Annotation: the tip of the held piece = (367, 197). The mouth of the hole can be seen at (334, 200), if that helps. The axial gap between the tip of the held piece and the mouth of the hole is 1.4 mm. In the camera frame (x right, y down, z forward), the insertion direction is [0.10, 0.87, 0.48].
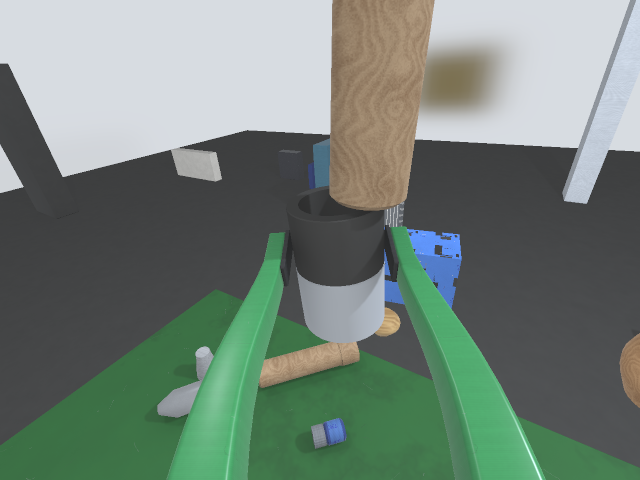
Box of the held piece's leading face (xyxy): [334, 187, 400, 210]
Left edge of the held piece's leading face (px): (334, 197)
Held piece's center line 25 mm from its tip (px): (372, 131)
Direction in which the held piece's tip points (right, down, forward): [0.00, 0.88, 0.47]
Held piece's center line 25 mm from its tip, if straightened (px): (365, 132)
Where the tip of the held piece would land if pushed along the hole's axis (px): (367, 201)
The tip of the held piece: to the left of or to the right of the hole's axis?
Right
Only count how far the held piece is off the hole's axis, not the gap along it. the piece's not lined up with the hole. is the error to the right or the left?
to the right
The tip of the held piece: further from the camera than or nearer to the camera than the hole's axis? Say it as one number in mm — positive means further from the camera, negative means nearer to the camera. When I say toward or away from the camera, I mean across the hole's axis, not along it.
-3
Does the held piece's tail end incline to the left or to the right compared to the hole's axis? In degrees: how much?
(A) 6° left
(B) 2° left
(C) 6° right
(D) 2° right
C
